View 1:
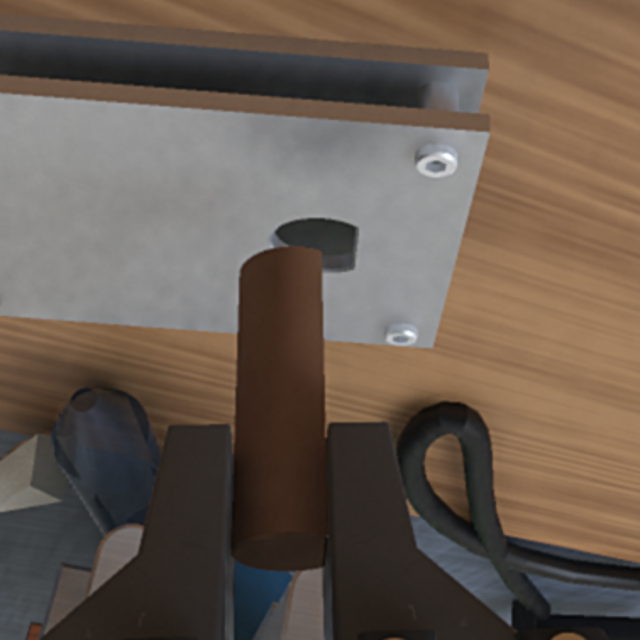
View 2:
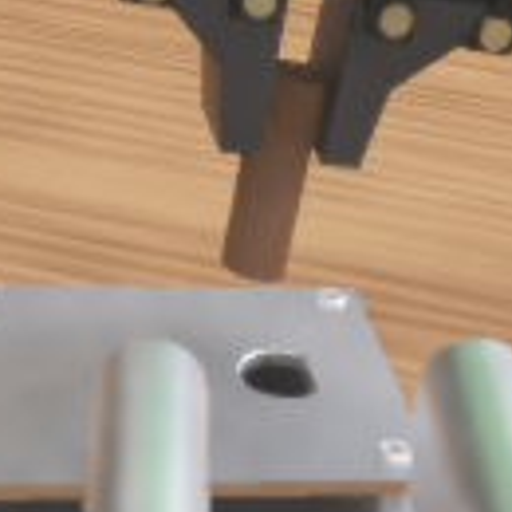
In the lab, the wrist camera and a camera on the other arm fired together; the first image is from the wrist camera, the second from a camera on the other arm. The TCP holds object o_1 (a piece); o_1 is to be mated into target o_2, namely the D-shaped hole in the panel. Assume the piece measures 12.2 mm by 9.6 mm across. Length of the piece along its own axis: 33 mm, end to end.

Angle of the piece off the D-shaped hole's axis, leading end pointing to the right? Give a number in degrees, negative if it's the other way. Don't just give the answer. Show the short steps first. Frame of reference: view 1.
Leading end at (291, 272)
30 mm back along its center line: (291, 525)
If it were straight, that would be at (263, 528)
The difference has a component of 27.7 px to the right
At about 9.81 px/mm, that's 27.7 / 9.81 = 2.8 mm
Its rear end leans asin(2.8 / 30) = 5° that way, so its leading end points to the left
Answer: -5
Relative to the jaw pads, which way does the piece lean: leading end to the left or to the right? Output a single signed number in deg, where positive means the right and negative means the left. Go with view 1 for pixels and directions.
0
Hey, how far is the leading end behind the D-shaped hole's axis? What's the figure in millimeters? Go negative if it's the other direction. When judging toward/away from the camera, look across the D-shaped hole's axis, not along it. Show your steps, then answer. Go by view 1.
View 1: leading end at (291, 272), D-shaped hole at (322, 246)
View 2: leading end at (256, 267), D-shaped hole at (282, 373)
Let g be the gap along the axis, d the offset away from view 1's camera, and s the offset to the right in view 1
s ≈ -3.6 mm
In view 1 it looks 3.3 mm out along the axis: 0.86 g + 0.5 d + 0.01 s = 3.3
In view 2 it looks 16.7 mm out along the axis: 0.85 g - 0.51 d + 0.11 s = 16.7
Solving: g = 11.9 mm, d = -13.7 mm
Answer: -13.7
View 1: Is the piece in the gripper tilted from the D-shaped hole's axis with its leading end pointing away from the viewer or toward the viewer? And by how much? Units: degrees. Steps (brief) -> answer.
Leading end at (291, 272)
30 mm back along its center line: (291, 525)
If it were straight, that would be at (263, 528)
The difference has a component of 3.5 px toward the viewer
At about 2.79 px/mm, that's 3.5 / 2.79 = 1.3 mm
Its rear end leans asin(1.3 / 30) = 2° that way, so its leading end points away from the viewer
Answer: Away, 2 degrees
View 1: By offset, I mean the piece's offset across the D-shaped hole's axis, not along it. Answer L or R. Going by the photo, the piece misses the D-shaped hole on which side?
L
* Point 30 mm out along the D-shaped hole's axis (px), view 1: (302, 462)
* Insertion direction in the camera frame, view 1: [0.05, -0.82, 0.57]
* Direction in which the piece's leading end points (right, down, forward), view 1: [-0.04, -0.80, 0.60]
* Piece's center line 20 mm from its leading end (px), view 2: (280, 151)
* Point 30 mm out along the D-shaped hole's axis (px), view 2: (305, 202)
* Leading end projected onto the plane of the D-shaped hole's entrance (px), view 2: (249, 329)
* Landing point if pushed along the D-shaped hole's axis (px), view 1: (299, 188)
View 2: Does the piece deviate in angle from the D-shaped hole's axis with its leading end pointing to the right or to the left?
Left
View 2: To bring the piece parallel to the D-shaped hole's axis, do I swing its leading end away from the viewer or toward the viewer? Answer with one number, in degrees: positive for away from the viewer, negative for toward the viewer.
3
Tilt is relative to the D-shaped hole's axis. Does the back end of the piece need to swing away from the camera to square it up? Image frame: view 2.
No
